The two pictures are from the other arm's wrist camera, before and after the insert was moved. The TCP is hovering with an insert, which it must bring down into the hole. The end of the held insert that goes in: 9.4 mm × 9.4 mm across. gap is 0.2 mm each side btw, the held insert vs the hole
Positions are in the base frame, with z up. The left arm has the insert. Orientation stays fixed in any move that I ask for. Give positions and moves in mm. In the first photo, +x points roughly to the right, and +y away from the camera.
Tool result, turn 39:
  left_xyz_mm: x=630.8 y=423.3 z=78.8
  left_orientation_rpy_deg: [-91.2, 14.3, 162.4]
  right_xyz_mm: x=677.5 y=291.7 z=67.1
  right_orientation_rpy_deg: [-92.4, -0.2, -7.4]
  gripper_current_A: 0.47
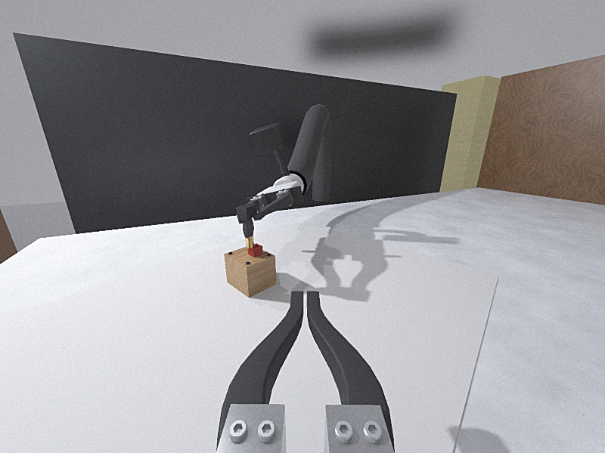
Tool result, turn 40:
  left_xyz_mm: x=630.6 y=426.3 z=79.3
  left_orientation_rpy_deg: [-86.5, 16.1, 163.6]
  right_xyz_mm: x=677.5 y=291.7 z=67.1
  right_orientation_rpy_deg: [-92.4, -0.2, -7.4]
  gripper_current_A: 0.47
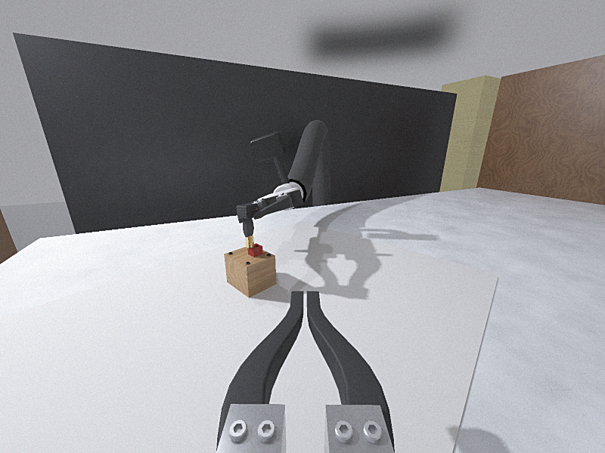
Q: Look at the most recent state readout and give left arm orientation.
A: [-86.5, 16.1, 163.6]

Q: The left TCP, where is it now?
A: x=630.6 y=426.3 z=79.3

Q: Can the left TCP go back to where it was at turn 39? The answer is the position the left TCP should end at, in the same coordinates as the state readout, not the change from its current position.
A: x=630.8 y=423.3 z=78.8
